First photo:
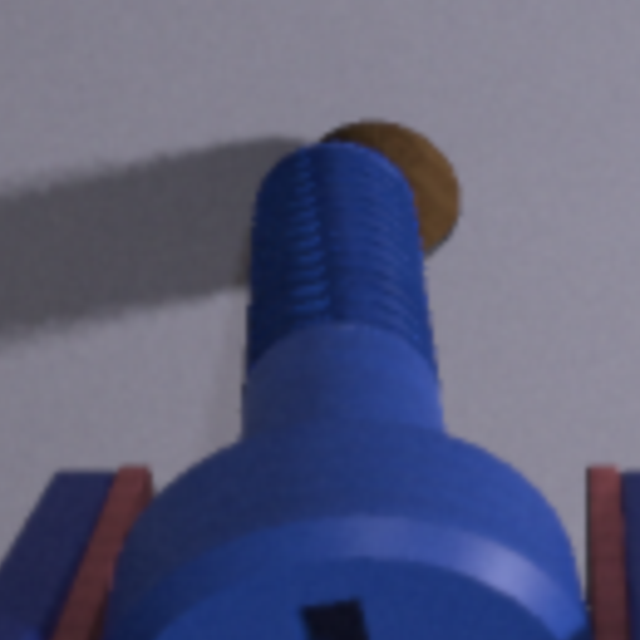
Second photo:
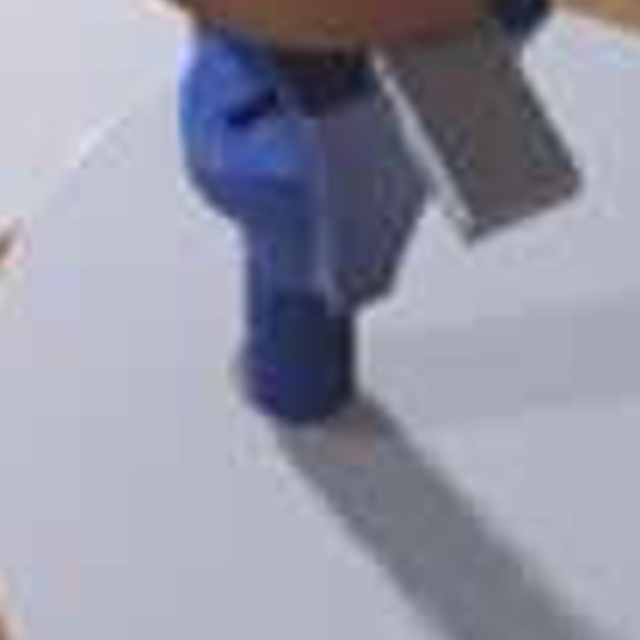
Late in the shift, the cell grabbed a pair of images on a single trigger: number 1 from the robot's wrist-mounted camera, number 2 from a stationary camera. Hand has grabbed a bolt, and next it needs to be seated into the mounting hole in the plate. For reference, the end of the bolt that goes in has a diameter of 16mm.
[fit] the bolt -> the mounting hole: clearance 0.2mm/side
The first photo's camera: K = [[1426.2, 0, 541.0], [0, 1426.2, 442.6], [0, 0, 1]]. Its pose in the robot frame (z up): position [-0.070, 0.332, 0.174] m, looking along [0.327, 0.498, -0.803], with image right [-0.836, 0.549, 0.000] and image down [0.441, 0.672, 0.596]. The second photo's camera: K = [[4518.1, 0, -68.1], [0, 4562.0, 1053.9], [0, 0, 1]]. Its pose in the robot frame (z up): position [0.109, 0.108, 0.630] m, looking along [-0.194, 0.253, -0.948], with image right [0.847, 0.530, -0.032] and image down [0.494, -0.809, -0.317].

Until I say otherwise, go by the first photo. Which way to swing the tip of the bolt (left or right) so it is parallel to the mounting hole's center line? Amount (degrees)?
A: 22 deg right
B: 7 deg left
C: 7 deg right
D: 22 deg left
C
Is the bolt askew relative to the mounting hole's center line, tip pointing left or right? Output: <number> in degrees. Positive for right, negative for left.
-7
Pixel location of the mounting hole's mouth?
[378, 198]
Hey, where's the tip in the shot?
[334, 213]
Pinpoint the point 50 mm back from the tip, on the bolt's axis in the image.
[347, 547]
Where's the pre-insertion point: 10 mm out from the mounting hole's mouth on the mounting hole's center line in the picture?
[368, 247]
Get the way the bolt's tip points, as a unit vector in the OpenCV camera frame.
[-0.13, -0.59, 0.80]
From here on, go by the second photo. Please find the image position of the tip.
[301, 383]
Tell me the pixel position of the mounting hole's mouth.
[289, 371]
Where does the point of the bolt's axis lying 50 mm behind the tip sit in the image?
[297, 168]
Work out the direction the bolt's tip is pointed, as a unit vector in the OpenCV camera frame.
[0.09, 0.43, 0.90]
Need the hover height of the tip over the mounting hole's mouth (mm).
3.3 mm
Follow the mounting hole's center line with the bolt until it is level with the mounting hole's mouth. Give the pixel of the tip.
[300, 393]
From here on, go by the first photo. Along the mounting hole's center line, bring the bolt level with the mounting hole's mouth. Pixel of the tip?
[338, 197]
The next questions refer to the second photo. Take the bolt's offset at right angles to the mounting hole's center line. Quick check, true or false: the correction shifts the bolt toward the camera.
False
